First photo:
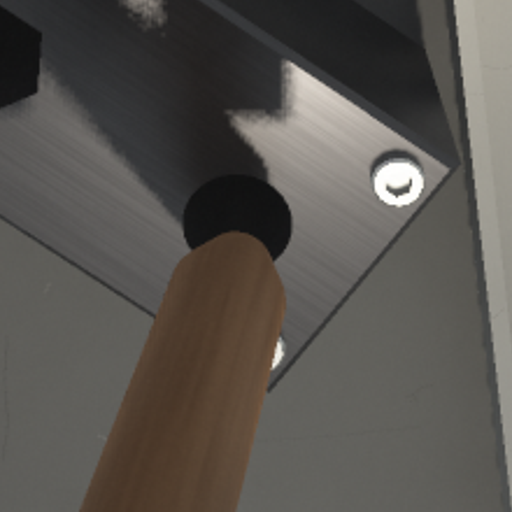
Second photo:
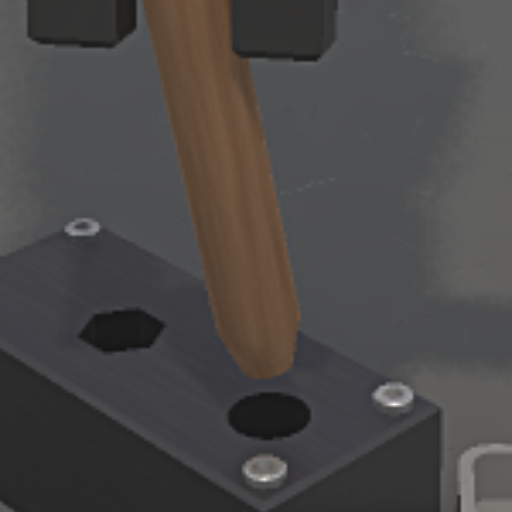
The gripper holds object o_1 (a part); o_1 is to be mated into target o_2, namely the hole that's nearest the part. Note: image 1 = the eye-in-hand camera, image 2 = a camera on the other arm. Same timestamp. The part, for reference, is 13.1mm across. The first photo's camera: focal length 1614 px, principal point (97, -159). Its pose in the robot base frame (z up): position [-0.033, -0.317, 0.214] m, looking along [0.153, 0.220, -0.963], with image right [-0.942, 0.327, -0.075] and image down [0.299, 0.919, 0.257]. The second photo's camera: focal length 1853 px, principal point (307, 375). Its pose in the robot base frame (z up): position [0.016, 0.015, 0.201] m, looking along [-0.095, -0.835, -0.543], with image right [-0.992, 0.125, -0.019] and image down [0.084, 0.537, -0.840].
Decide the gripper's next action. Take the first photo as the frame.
Swing the part's rear end 9° right, pivoting on its tip. Then push it straight in.
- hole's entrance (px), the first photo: (237, 224)
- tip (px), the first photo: (238, 263)
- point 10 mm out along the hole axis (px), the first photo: (238, 266)
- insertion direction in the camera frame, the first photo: [0.07, -0.26, 0.96]
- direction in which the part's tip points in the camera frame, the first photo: [0.23, -0.23, 0.94]
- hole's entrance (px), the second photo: (269, 415)
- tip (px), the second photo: (267, 365)
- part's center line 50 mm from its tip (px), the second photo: (203, 63)
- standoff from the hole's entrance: 0.94 cm
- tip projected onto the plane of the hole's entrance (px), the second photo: (269, 415)
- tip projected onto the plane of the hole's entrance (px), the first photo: (237, 223)
